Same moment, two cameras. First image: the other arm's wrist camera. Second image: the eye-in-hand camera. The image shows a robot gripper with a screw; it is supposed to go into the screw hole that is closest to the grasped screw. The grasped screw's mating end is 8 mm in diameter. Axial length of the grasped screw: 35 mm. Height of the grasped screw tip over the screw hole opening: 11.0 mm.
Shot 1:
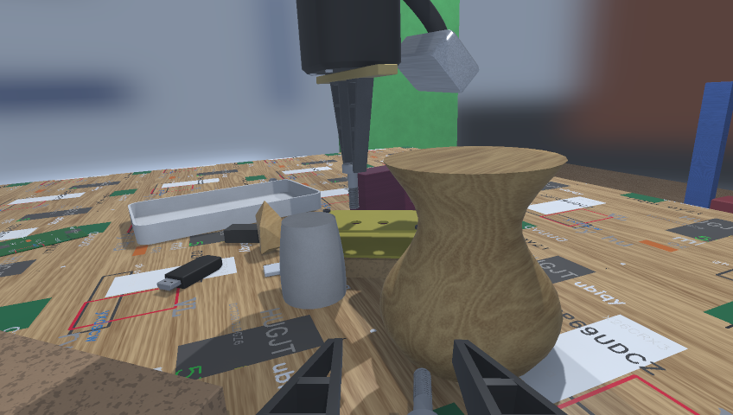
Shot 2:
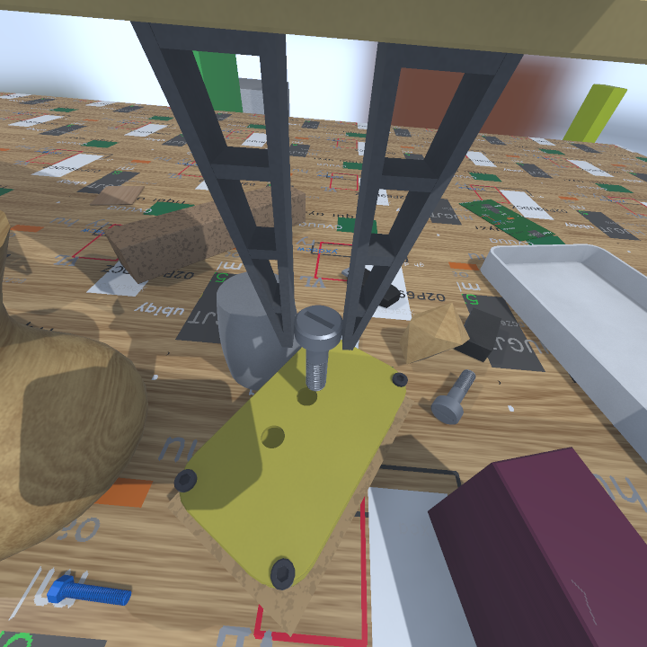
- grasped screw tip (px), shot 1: (354, 207)
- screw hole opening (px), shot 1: (356, 222)
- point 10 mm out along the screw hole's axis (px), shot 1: (355, 210)
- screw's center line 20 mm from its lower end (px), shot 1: (352, 182)
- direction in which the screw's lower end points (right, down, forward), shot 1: [0.04, 0.96, 0.27]
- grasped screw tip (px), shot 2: (315, 383)
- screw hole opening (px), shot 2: (307, 396)
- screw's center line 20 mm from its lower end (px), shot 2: (317, 350)
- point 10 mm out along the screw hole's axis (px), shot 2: (307, 383)
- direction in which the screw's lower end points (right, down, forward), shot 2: [-0.06, 0.69, 0.72]
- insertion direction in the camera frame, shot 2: [-0.06, 0.69, 0.72]
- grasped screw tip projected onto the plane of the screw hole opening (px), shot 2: (315, 397)
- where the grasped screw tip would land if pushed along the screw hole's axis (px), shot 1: (354, 221)
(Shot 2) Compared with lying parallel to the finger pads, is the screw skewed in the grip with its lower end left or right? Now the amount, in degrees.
0°
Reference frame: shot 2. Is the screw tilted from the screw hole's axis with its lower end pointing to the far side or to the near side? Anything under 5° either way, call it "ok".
ok
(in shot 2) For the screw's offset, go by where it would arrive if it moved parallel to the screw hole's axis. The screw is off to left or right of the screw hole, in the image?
Right
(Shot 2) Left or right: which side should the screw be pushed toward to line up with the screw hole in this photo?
left
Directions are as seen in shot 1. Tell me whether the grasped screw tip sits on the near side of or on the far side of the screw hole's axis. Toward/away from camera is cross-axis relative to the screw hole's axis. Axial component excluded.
far side
